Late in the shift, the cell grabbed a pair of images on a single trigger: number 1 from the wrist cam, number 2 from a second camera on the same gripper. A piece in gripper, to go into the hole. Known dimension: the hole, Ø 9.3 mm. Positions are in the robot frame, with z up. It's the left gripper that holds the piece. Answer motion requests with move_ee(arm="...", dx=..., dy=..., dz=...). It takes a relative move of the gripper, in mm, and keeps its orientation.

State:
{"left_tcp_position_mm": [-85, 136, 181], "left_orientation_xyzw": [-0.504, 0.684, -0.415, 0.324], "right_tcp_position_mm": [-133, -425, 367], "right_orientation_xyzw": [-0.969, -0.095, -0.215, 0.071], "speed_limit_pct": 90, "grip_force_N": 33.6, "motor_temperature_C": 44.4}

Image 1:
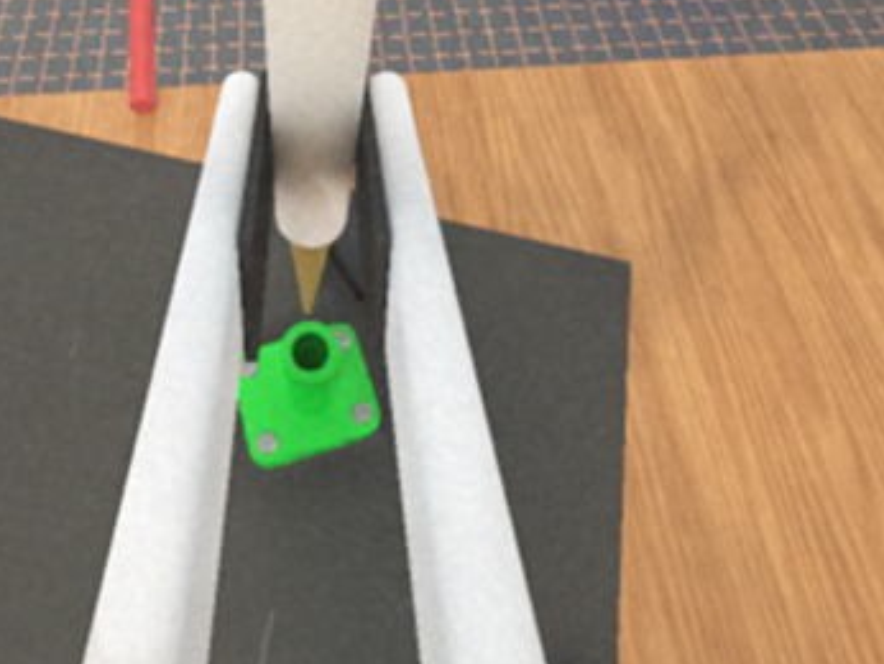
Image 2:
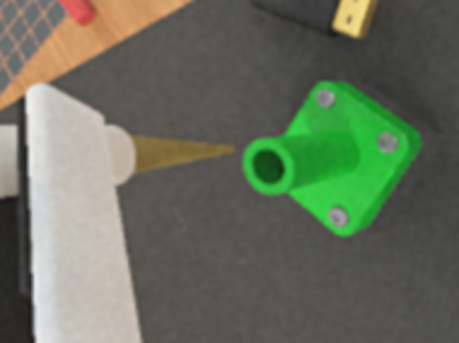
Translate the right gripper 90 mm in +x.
move_ee(arm="right", dx=90, dy=0, dz=0)
